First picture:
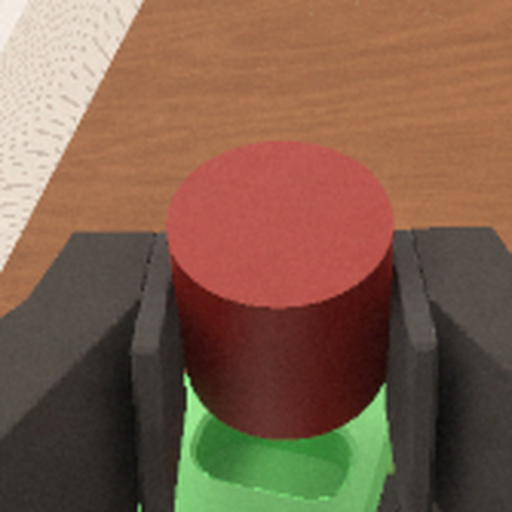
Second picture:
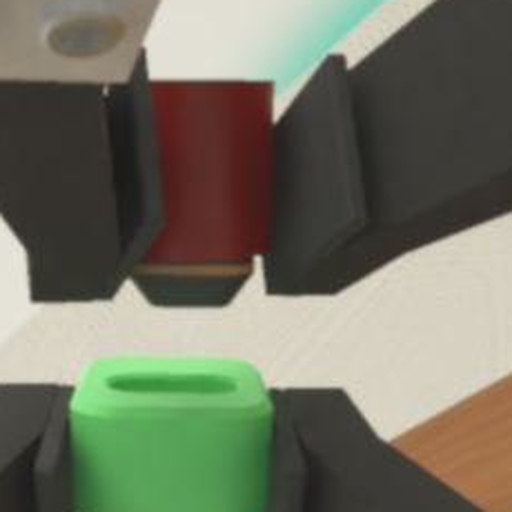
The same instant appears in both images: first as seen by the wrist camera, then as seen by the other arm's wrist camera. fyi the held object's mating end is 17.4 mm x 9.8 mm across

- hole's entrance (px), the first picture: (273, 449)
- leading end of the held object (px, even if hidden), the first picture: (289, 397)
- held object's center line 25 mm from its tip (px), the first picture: (281, 245)
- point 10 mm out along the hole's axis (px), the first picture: (272, 397)
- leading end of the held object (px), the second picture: (189, 303)
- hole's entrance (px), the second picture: (173, 382)
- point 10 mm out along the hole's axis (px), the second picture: (174, 311)
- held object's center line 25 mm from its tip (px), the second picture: (190, 109)
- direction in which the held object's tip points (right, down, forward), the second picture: [0.00, 0.94, 0.34]
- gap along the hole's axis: 11 mm
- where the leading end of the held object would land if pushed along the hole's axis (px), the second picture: (187, 383)
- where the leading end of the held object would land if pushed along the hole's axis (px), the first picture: (289, 455)
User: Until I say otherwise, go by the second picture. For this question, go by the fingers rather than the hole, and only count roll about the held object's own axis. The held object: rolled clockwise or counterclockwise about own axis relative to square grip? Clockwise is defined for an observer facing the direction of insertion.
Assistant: clockwise
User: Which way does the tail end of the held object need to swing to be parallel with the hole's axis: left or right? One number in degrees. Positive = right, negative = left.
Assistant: 1
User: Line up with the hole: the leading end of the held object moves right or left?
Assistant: left
